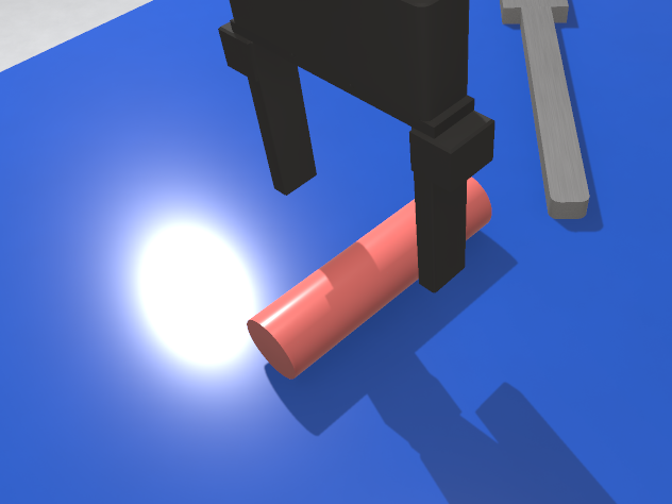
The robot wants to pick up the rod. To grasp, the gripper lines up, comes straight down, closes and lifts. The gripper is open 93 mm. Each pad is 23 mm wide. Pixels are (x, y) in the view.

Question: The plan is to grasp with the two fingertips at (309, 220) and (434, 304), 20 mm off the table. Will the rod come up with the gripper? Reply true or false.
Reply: true
